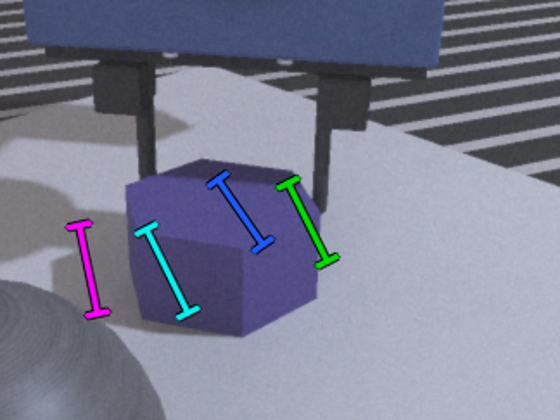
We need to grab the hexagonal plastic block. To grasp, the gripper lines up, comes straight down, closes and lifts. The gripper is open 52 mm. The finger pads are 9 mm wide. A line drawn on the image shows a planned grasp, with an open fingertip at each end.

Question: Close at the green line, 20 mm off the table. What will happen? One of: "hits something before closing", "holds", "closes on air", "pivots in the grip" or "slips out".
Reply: slips out
